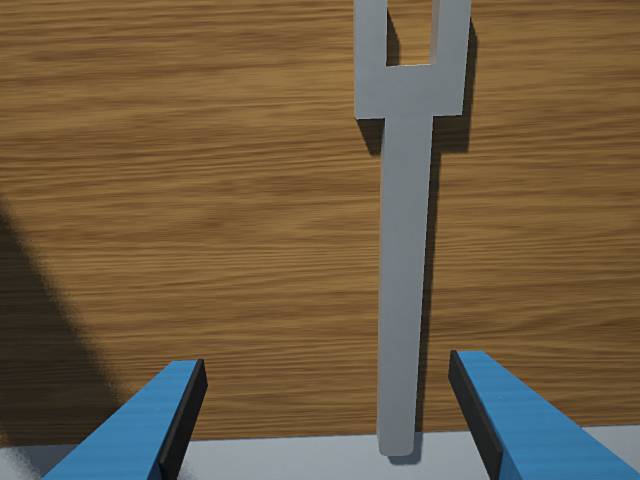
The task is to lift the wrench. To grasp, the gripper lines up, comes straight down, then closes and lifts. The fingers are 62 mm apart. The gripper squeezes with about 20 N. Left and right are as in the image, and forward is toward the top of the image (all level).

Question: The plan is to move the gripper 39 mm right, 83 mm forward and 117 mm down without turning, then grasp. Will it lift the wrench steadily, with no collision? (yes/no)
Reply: no

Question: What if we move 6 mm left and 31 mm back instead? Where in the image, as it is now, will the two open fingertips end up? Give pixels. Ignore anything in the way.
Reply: [194, 459] and [413, 452]

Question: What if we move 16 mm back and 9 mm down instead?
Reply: [219, 394] and [433, 387]

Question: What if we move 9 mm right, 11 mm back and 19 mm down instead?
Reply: [252, 357] and [455, 350]

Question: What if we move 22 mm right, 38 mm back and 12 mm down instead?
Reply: [297, 444] and [494, 438]

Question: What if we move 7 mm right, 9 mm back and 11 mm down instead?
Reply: [244, 371] and [459, 364]

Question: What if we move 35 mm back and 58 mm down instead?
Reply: [247, 347] and [399, 341]
